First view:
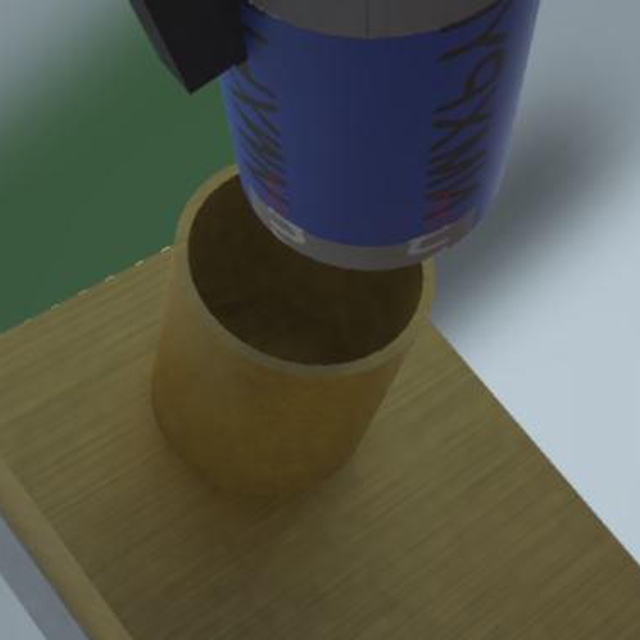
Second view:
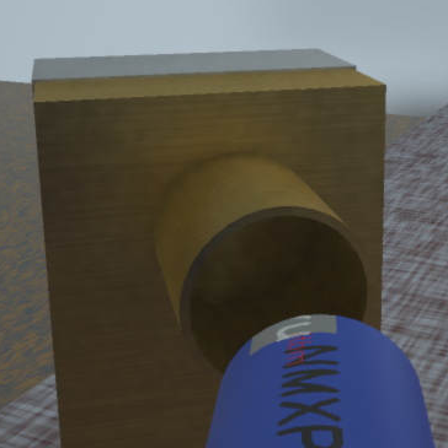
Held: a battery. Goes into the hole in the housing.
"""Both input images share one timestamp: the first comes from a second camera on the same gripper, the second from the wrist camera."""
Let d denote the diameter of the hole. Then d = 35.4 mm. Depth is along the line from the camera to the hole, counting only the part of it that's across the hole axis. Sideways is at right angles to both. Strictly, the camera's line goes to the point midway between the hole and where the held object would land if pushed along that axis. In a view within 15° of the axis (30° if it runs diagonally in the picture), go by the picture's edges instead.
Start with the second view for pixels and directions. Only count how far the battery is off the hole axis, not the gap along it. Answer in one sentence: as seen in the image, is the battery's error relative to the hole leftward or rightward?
Its error is leftward.
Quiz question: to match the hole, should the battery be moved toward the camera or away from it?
Toward it
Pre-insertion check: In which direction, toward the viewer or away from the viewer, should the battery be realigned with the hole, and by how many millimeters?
Toward the viewer, 3.5 mm
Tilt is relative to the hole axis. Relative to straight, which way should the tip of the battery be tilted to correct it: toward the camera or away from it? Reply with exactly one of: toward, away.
toward
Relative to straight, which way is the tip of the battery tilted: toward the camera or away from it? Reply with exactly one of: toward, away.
away
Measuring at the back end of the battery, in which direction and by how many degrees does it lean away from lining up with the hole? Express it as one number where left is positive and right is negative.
+14°
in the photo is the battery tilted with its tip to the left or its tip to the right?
right
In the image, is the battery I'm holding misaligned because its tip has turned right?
Yes
